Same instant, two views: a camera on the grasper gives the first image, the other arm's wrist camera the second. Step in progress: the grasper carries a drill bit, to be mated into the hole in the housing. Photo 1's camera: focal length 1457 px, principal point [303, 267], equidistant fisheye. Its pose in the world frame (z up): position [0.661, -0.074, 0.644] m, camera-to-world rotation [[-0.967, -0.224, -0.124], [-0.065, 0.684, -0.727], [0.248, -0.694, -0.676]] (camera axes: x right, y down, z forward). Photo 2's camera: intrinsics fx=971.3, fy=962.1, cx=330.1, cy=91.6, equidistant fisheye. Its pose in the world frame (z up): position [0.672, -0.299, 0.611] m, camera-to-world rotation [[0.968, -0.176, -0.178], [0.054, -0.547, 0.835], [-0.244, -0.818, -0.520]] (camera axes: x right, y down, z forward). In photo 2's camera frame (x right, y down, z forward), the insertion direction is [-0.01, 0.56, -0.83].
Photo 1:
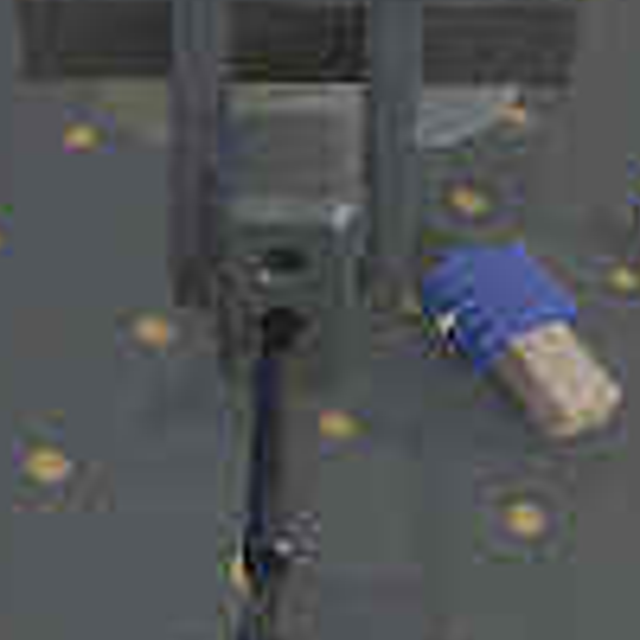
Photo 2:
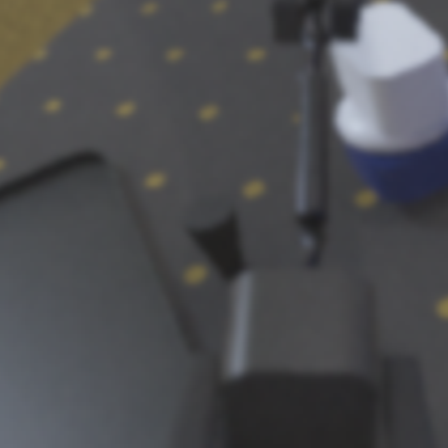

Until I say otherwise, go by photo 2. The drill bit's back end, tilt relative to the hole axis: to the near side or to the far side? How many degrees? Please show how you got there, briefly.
Leading end at [311, 222]
50 mm back along its center line: [316, 17]
If it were straight, that would be at [318, 50]
The difference has a component of 34.6 px to the near side
At about 4.5 px/mm, that's 34.6 / 4.5 = 7.7 mm
Its back end leans asin(7.7 / 50) = 9° that way, so its leading end points to the far side
Answer: near side, 9°

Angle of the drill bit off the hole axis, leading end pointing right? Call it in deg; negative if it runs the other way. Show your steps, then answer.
Leading end at [311, 222]
50 mm back along its center line: [316, 17]
If it were straight, that would be at [318, 50]
The difference has a component of 3.4 px left
At about 5.27 px/mm, that's 3.4 / 5.27 = 0.6 mm
Its back end leans asin(0.6 / 50) = 1° that way, so its leading end points right
Answer: 1
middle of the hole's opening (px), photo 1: [280, 265]
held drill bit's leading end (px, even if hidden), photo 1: [276, 366]
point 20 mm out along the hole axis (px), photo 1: [275, 382]
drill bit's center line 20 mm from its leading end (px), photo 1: [270, 481]
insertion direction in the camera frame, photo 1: [0.02, -0.68, 0.73]
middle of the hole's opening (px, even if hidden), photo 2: [308, 305]
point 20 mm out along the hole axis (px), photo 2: [312, 211]
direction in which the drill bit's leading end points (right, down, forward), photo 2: [0.00, 0.68, -0.74]
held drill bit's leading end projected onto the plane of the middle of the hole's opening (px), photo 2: [308, 305]
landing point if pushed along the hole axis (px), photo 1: [281, 265]
